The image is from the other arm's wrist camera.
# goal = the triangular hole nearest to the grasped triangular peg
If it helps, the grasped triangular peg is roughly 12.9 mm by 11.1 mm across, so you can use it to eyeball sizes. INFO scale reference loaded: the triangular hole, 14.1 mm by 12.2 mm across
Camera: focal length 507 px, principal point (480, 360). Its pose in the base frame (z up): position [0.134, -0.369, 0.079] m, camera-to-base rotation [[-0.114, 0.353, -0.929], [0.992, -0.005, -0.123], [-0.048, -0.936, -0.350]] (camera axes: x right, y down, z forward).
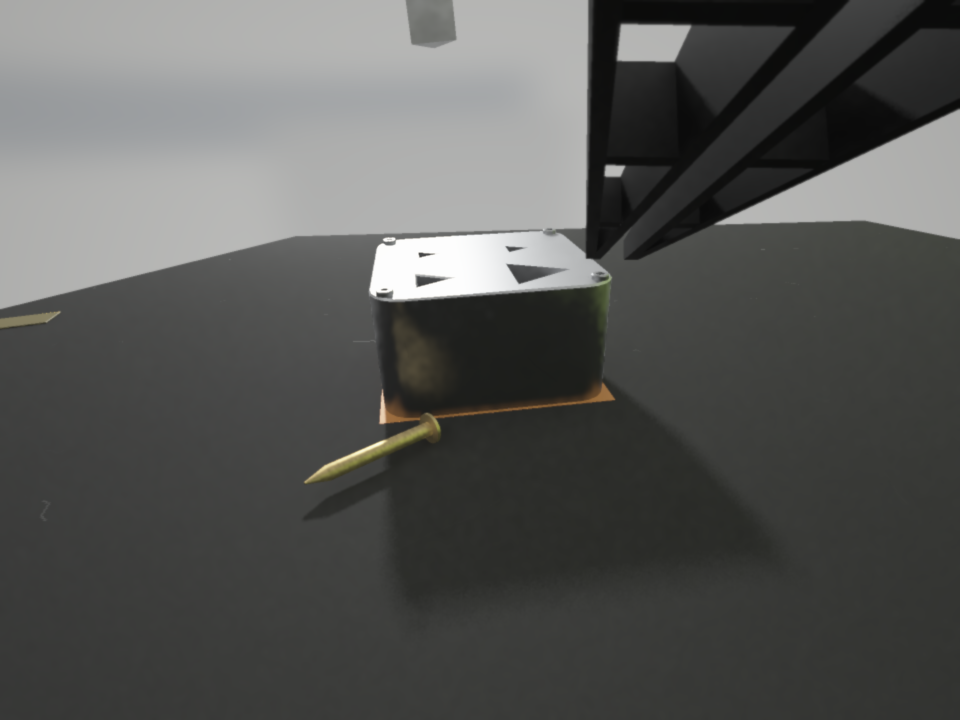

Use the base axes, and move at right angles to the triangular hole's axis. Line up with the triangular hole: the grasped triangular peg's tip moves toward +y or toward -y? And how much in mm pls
5.3 mm -y

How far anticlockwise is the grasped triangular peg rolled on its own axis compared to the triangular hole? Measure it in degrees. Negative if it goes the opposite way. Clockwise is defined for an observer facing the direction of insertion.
-33

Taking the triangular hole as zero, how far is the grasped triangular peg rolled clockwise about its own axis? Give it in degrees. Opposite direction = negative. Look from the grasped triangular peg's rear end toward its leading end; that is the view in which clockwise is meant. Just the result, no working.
33

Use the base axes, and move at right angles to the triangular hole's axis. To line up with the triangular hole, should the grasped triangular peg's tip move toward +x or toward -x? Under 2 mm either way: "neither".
+x

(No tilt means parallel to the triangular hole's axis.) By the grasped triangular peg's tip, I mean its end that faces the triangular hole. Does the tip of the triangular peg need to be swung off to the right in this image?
No.

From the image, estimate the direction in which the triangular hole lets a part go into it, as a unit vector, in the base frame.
[-0.11, -0.03, -0.99]

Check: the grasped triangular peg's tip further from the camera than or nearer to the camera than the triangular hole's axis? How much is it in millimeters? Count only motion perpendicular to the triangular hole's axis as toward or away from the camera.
7.2 mm further

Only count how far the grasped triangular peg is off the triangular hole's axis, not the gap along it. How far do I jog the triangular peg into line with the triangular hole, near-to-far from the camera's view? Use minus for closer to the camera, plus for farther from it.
-7.2 mm

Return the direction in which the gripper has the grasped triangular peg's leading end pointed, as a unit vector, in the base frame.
[-0.07, 0.04, -1.00]

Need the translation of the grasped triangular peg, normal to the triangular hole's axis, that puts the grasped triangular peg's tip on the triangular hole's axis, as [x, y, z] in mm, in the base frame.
[8.4, -5.3, -0.8]

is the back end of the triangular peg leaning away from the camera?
yes

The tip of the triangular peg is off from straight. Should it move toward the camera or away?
away

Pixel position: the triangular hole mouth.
(429, 279)

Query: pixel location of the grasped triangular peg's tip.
(434, 44)

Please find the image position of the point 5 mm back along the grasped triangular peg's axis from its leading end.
(431, 24)

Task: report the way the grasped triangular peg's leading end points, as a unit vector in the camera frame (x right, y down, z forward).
[0.10, 0.91, 0.41]

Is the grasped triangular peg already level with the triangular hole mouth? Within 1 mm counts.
No

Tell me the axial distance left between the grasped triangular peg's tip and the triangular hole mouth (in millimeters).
68.2

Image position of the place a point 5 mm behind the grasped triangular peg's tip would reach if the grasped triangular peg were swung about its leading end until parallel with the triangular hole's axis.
(432, 23)

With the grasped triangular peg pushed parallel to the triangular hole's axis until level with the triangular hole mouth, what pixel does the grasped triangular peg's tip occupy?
(448, 271)

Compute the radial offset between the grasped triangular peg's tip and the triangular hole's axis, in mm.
9.9
